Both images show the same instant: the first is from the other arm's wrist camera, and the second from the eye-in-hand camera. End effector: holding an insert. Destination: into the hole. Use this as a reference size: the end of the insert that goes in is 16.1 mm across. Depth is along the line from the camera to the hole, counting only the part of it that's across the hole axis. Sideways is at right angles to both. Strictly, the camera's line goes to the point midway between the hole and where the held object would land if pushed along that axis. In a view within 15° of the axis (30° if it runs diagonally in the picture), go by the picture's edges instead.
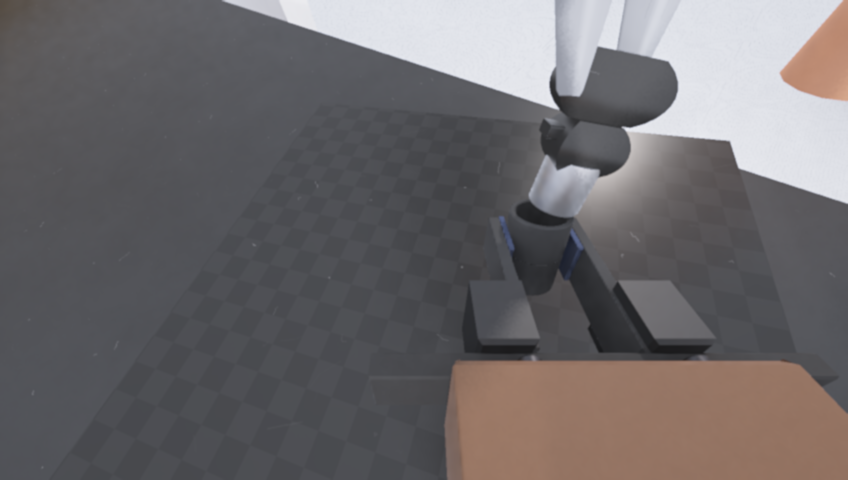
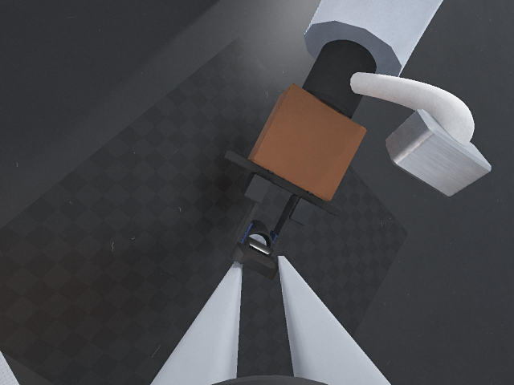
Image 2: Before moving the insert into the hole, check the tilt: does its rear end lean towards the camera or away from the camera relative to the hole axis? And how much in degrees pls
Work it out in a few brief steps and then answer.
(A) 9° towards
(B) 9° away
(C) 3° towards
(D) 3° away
Tip at (255, 244)
30 mm back along its center line: (255, 258)
If it were straight, that would be at (261, 263)
The difference has a component of 7.0 px towards the camera
At about 1.5 px/mm, that's 7.0 / 1.5 = 4.7 mm
Its rear end leans asin(4.7 / 30) = 9° that way, so its tip points away from the camera
So: A
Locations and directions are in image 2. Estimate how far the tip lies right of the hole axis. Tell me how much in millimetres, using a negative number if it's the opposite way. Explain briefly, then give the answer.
Tip at (255, 244), hole at (259, 244)
Gap along the axis ≈ 2.5 mm
Pushed straight in, it lands at (254, 243)
Its miss has a component of 4.3 px left
Scale that way ≈ 1.37 px/mm
Offset = 4.3 / 1.37 = 3.1 mm
So: -3.1
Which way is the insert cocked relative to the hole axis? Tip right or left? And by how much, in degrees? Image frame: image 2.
5° right
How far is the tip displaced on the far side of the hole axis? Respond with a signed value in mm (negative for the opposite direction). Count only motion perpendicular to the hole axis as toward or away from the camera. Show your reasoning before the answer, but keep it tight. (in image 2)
Image 2: tip at (255, 244), hole at (259, 244)
Image 1: tip at (552, 203), hole at (541, 212)
Let g be the gap along the axis, d the offset away from image 2's camera, and s the offset to the right in image 2
s ≈ -3.1 mm
In image 2 it looks -0.6 mm out along the axis: 0.4 g + 0.92 d + 0.02 s = -0.6
In image 1 it looks 3.3 mm out along the axis: 0.89 g + 0.16 d - 0.43 s = 3.3
Solving: g = 2.5 mm, d = -1.7 mm
So: -1.7
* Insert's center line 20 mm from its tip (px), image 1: (582, 144)
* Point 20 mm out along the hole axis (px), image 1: (556, 151)
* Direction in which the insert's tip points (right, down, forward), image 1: [-0.17, 0.78, 0.60]
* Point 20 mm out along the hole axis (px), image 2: (263, 255)
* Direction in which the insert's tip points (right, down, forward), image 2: [-0.01, -0.08, 1.00]
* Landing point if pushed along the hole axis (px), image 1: (550, 210)
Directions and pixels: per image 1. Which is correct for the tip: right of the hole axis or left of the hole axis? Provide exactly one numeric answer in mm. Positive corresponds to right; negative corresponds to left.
+2.7
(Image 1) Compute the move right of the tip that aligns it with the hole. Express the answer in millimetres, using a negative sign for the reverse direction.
-2.7
